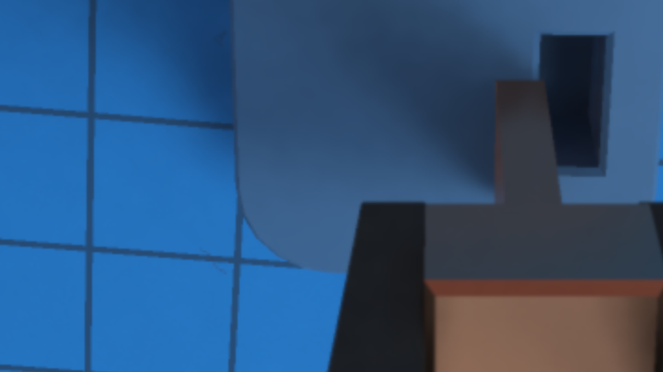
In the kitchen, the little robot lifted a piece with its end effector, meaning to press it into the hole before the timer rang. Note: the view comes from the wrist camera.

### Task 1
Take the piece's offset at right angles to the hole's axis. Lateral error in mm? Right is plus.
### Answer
-6.6 mm
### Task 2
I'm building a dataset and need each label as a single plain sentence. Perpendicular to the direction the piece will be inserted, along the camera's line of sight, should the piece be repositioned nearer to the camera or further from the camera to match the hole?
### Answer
It should be repositioned nearer to the camera.
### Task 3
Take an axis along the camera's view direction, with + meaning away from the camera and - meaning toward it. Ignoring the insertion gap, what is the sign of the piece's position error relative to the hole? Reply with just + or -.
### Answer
+
